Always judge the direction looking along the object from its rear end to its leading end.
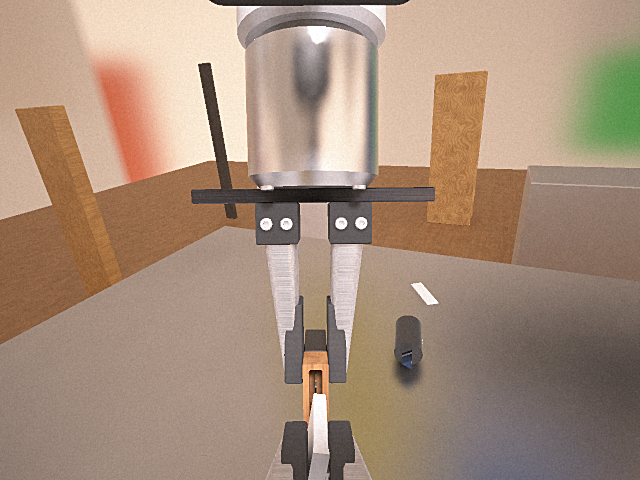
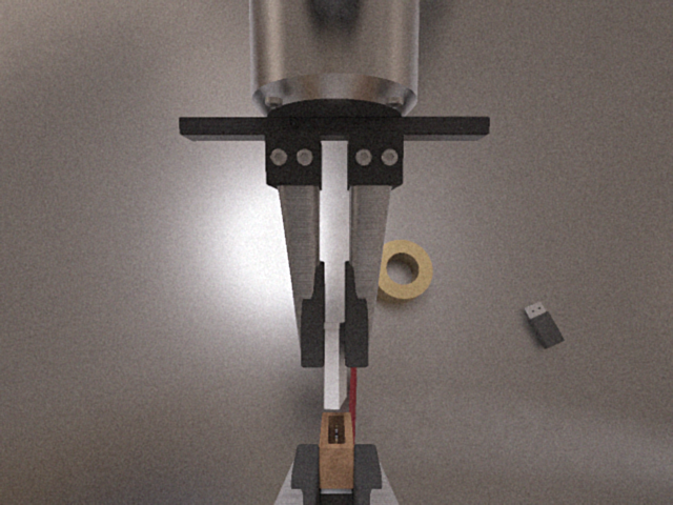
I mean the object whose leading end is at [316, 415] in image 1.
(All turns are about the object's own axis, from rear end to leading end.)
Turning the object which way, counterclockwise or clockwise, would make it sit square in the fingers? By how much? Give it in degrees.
Counterclockwise, 9°
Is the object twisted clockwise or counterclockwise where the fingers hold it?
Clockwise
